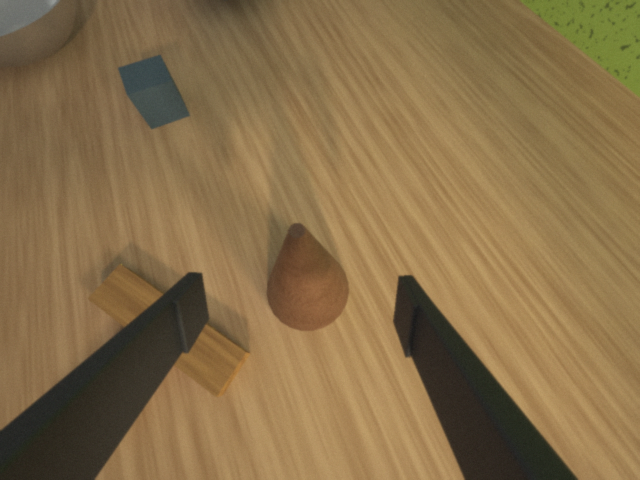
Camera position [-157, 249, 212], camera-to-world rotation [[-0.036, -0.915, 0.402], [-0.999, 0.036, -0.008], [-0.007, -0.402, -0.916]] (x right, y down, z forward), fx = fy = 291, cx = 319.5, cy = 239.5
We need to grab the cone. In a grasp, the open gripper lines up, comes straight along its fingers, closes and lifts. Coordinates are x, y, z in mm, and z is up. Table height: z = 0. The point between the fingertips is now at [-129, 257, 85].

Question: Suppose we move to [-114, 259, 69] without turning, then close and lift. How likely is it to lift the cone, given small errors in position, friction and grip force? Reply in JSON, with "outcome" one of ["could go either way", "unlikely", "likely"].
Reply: {"outcome": "could go either way"}

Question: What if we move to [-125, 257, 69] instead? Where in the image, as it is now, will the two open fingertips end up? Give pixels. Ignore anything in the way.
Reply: [218, 295] and [387, 298]
